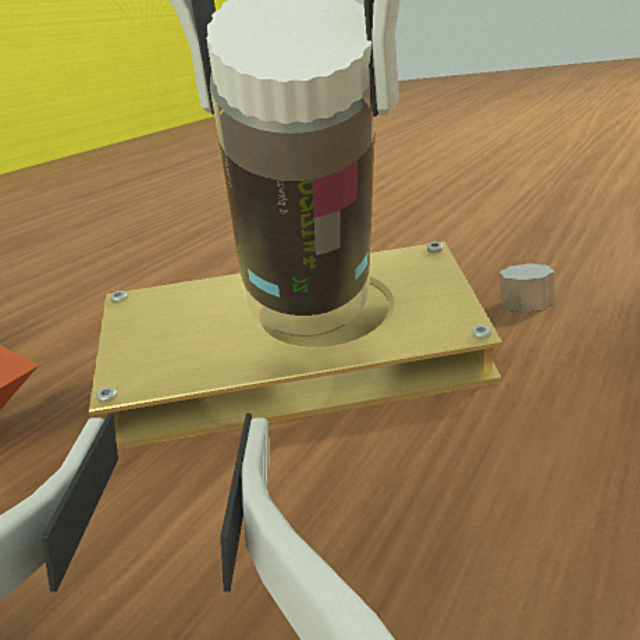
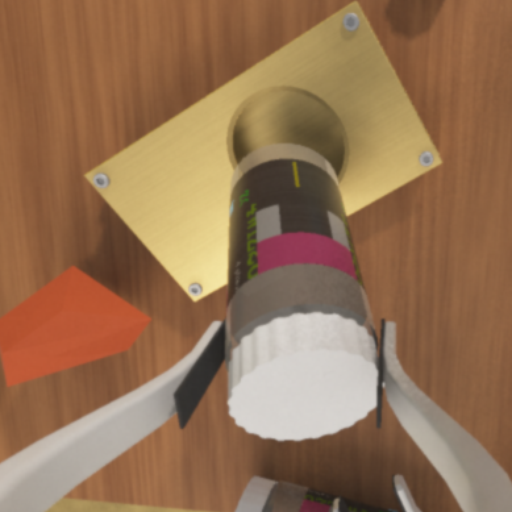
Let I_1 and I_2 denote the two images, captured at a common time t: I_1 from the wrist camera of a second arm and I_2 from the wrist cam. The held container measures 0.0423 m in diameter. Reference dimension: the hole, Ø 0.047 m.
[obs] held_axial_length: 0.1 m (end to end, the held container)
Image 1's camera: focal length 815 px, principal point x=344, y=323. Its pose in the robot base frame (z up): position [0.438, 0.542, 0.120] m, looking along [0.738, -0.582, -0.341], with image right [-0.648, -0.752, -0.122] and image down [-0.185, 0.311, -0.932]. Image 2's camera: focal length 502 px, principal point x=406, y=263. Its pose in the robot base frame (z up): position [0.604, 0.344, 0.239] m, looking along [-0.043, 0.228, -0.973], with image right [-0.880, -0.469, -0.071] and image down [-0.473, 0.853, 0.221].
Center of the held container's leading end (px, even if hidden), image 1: x=306, y=289
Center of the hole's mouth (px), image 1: x=323, y=306
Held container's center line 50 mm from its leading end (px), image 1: x=299, y=181
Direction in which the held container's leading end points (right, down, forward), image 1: [0.00, 0.59, 0.81]
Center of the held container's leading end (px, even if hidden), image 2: x=285, y=188
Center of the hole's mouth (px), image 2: x=288, y=149
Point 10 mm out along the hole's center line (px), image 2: x=284, y=155
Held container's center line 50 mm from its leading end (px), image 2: x=294, y=270
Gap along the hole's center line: 14.9 mm
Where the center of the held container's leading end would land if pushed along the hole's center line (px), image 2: x=291, y=178
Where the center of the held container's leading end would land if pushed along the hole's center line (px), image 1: x=311, y=325
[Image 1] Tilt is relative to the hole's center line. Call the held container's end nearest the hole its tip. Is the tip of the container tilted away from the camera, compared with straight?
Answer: Yes
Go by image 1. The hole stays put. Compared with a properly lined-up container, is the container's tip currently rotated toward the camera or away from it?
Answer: The tip is rotated 20.0° away from the camera.
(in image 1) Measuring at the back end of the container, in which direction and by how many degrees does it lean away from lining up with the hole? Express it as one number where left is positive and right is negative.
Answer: -2.7°
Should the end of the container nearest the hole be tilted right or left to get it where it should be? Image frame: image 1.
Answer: right
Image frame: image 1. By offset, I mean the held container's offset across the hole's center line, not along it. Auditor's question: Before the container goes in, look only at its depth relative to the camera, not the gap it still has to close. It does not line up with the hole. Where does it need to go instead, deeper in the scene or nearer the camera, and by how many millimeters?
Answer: Deeper in the scene, 11.1 mm
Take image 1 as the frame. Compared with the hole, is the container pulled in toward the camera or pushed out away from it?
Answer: Pulled in
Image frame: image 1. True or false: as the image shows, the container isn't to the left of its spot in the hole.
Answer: False
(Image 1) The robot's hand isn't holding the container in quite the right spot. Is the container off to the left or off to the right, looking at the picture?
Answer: It's off to the left.
